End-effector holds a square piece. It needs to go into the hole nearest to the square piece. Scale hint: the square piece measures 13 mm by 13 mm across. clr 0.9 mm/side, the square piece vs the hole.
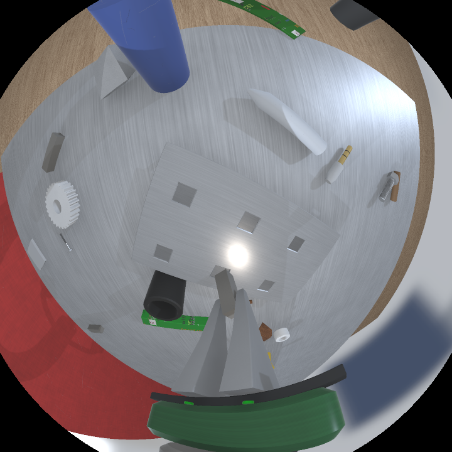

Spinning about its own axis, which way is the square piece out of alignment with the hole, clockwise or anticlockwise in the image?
It's out clockwise.
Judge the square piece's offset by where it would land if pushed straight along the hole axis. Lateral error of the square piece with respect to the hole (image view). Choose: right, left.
Right
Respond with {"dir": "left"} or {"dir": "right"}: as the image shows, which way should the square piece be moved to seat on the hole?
{"dir": "left"}
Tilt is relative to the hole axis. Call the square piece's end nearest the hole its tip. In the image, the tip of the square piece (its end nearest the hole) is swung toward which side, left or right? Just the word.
left
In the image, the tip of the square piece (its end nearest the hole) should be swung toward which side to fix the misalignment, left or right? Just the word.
right
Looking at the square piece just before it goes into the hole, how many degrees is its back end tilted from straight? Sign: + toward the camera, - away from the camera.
-6°
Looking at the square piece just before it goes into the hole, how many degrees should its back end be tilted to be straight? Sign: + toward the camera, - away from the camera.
+6°
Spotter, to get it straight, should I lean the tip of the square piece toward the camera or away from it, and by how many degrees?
Away from the camera, 6°
